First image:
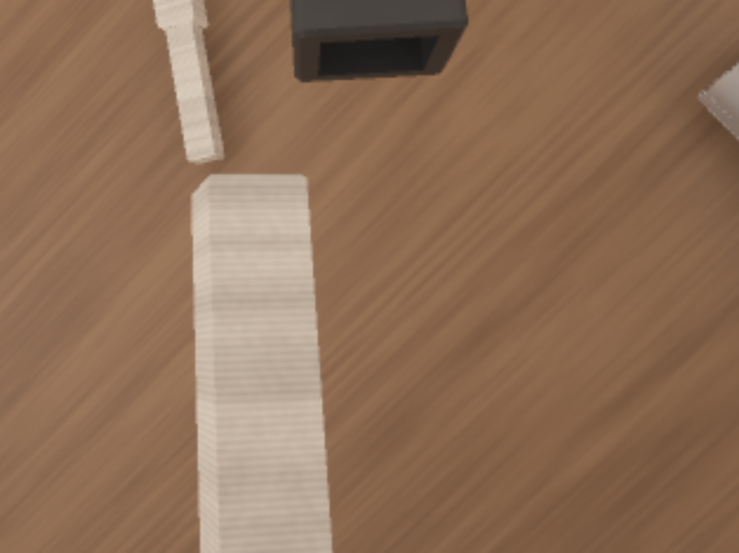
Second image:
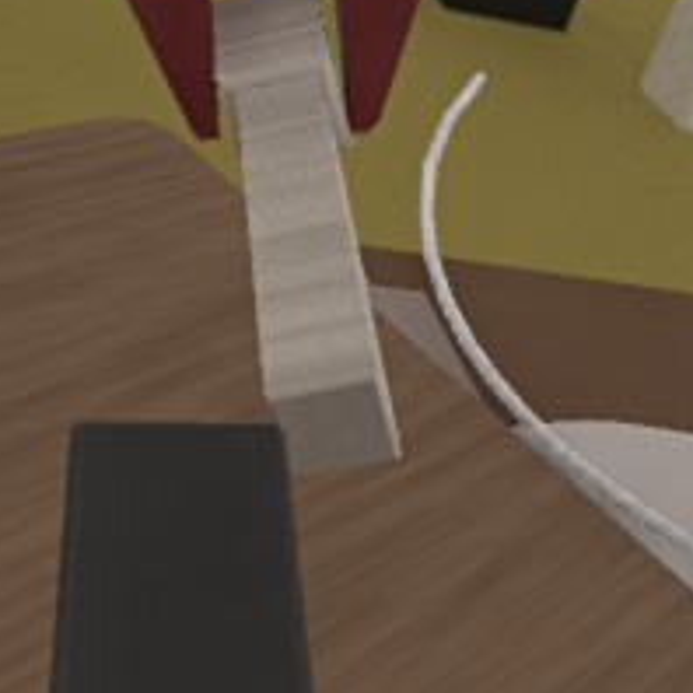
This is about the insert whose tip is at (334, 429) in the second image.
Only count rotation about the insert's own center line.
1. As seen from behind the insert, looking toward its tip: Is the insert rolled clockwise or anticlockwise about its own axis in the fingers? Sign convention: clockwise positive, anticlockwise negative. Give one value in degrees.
+12
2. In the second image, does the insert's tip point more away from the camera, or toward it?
Toward
